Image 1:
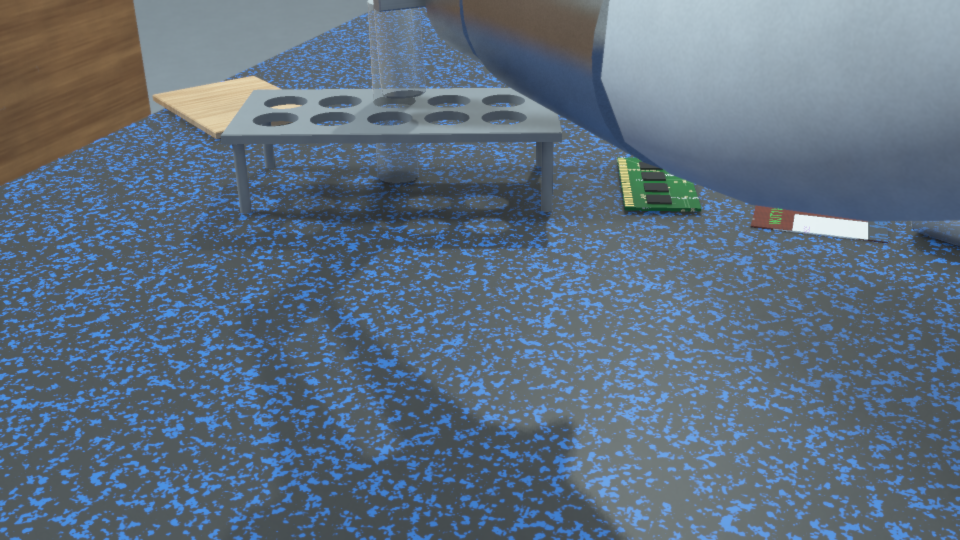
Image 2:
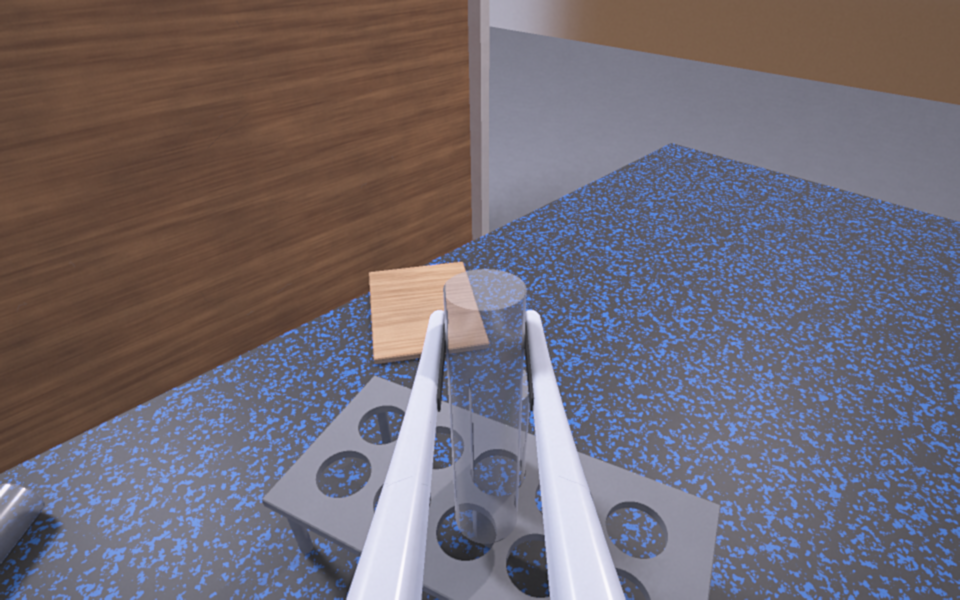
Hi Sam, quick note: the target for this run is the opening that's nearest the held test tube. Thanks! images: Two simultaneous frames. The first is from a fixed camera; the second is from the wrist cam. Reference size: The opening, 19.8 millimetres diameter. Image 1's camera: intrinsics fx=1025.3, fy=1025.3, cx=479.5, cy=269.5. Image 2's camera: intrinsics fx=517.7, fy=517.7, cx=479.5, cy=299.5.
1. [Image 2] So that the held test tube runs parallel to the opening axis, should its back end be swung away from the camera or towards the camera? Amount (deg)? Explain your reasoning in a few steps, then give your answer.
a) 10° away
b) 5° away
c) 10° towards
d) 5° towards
If it were straight, the held test tube would be seen about 31° from end-on
It's seen about 36° from end-on
Its back end leans 36 - 31 = 5° away from the camera, so its tip points towards the camera
Final answer: d

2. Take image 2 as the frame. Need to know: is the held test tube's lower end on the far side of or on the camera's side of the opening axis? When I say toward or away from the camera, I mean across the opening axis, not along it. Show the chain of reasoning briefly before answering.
Image 2: tip at (486, 517), opening at (466, 530)
Image 1: tip at (404, 94), opening at (389, 118)
Let g be the gap along the axis, d the offset away from image 2's camera, and s the offset to the right in image 2
s ≈ 6.5 mm
In image 2 it looks 3.4 mm out along the axis: 0.49 g + 0.87 d - 0.03 s = 3.4
In image 1 it looks 10.0 mm out along the axis: 0.95 g + 0.28 d + 0.11 s = 10.0
Solving: g = 10.3 mm, d = -1.6 mm
Final answer: camera's side

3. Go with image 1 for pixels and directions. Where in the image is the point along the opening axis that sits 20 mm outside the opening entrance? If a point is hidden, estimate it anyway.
(387, 73)

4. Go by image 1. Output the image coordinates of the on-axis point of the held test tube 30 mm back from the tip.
(398, 23)

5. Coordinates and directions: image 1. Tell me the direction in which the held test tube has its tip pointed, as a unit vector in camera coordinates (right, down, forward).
[0.06, 0.93, 0.36]

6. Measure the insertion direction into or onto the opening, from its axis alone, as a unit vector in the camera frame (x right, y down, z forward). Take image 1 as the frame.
[0.01, 0.90, 0.44]

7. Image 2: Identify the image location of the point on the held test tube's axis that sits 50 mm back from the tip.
(485, 395)

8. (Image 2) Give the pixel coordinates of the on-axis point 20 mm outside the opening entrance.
(464, 495)

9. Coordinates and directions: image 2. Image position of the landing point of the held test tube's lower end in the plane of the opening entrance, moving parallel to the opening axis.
(486, 534)

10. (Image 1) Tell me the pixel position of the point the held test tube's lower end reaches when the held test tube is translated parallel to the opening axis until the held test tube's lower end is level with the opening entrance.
(405, 117)

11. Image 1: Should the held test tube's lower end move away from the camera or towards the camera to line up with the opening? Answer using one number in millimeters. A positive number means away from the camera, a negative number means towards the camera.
-1.0
